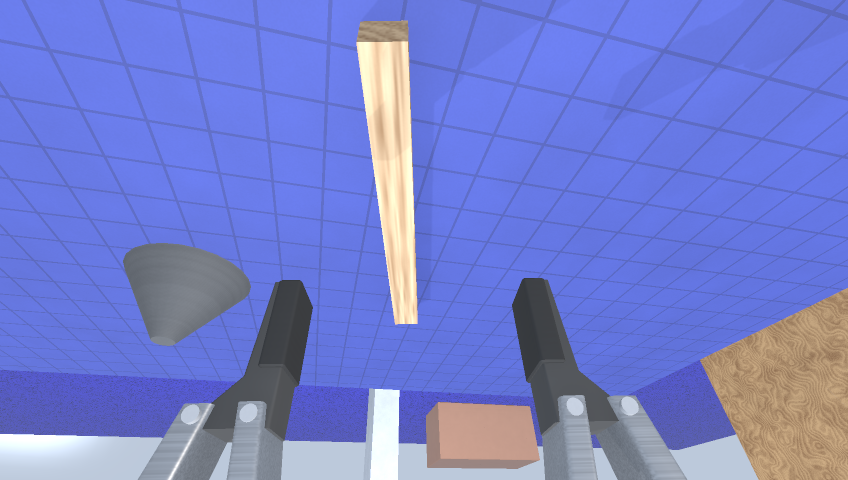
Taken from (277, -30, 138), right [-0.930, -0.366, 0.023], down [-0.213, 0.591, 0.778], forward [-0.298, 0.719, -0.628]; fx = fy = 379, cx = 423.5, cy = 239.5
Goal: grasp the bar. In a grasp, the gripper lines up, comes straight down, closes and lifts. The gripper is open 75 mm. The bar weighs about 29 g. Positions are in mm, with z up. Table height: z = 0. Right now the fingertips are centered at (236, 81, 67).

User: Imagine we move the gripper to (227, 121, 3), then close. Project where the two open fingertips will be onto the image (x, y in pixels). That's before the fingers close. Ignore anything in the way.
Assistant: (334, 231) and (470, 230)

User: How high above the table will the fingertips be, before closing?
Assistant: 3 mm

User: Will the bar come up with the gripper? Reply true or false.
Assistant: true

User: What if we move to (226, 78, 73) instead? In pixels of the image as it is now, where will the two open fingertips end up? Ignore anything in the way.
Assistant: (335, 310) and (546, 308)

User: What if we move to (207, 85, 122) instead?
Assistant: (374, 479) and (622, 473)
